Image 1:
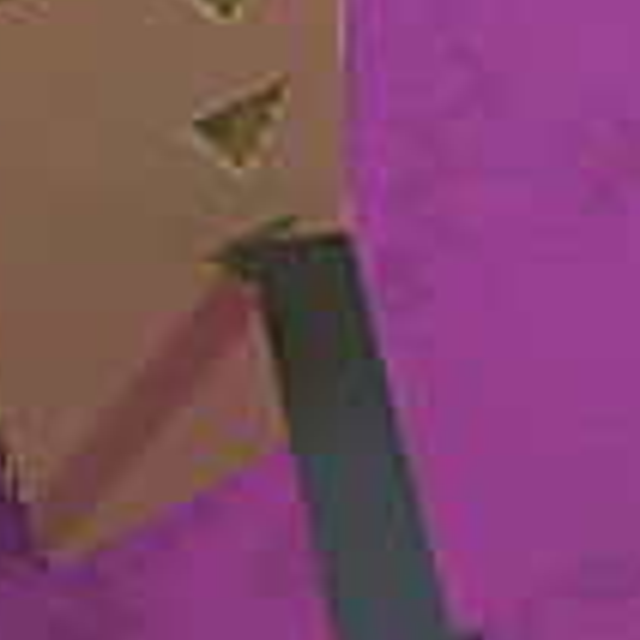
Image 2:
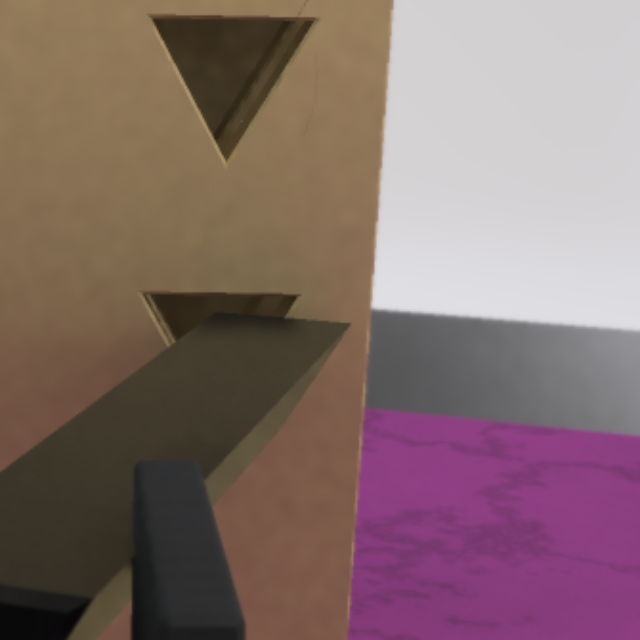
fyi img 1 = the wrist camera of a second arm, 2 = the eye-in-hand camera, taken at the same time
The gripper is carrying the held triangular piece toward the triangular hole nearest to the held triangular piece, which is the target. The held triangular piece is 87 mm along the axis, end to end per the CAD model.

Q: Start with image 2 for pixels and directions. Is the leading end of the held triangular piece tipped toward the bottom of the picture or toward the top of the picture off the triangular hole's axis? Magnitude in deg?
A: up, 1°
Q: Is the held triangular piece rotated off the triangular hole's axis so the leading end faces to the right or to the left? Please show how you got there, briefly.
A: Leading end at [283, 354]
50 mm back along its center line: [149, 484]
If it were straight, that would be at [363, 488]
The difference has a component of 209.2 px to the left
At about 11.49 px/mm, that's 209.2 / 11.49 = 18.2 mm
Its tail end leans asin(18.2 / 50) = 21° that way, so its leading end points to the right
Final answer: right
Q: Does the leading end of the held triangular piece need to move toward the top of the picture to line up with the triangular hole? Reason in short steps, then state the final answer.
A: Leading end at [283, 354], triangular hole at [218, 339]
Gap along the axis ≈ 2.5 mm
Pushed straight in, it lands at [280, 349]
Its miss has a component of 10.2 px toward the bottom of the picture
Scale that way ≈ 8.29 px/mm
Offset = 10.2 / 8.29 = 1.2 mm
Final answer: yes
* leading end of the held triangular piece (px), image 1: [299, 249]
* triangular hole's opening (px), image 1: [251, 255]
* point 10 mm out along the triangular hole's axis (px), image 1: [284, 299]
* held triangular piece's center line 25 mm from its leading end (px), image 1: [330, 383]
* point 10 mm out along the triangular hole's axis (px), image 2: [227, 359]
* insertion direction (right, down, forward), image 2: [-0.02, -0.28, 0.96]
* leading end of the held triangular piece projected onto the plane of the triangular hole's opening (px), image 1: [291, 239]
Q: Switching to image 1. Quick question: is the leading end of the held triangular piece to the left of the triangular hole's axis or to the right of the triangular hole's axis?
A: right
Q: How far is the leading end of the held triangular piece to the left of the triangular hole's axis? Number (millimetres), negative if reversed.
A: -6.6
